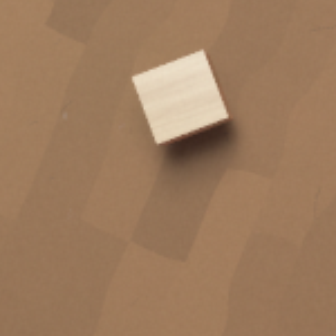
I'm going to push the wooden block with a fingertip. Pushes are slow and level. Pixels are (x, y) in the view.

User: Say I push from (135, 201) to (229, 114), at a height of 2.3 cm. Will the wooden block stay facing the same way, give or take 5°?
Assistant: No.
